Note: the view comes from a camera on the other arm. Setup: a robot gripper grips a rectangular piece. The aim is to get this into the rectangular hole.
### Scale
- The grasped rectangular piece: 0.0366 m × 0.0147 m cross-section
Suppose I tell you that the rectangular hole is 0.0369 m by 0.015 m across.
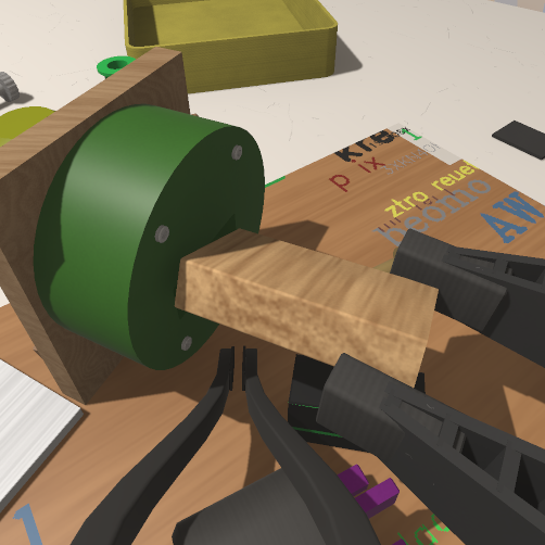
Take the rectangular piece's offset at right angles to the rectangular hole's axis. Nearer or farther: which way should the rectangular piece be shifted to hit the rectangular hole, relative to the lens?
Farther

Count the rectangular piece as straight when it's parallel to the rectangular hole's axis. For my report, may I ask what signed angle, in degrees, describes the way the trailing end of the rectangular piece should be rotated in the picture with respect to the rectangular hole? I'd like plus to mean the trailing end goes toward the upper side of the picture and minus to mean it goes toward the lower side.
-2°

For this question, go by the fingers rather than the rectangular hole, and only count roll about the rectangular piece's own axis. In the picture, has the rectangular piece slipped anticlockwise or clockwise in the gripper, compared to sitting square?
clockwise

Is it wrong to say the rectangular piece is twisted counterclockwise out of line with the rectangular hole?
Yes
